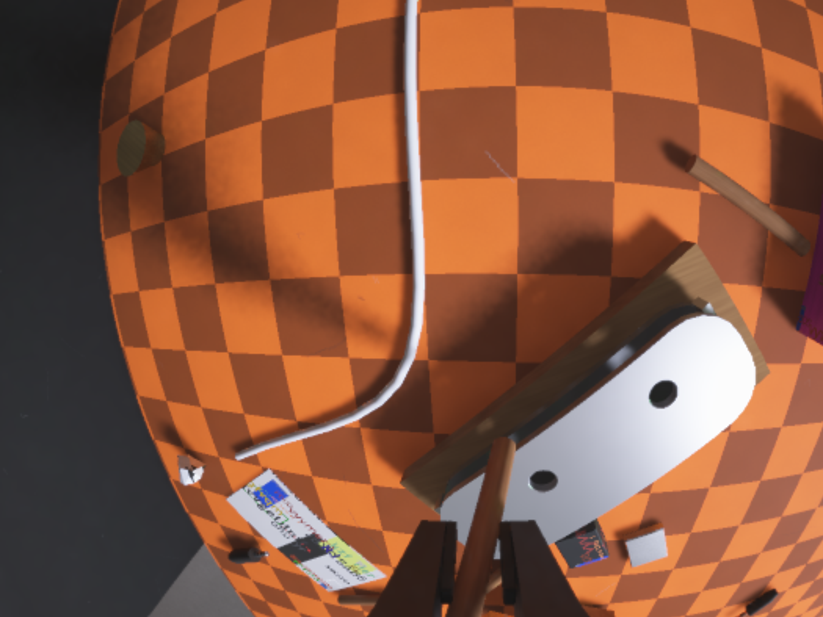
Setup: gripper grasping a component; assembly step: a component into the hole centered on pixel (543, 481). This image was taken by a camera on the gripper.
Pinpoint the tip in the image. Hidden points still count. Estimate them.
[504, 445]

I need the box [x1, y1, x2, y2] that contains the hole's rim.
[529, 470, 556, 491]

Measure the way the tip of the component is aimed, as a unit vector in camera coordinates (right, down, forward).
[0.20, -0.45, 0.87]

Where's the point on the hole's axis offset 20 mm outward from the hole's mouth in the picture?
[546, 526]

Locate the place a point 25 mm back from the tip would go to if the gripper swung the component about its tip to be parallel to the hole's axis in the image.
[500, 505]

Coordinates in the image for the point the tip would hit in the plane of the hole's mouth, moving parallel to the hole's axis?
[504, 439]

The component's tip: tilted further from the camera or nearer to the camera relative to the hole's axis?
Nearer

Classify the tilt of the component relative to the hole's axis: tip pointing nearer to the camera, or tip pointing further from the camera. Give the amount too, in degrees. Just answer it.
Nearer, 7°

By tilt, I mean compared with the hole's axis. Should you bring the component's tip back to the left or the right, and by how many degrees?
The left, 7°

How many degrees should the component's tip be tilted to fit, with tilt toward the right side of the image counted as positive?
-7°

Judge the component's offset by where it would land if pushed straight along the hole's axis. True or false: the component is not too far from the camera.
True

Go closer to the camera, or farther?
Farther.

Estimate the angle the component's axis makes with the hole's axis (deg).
10°
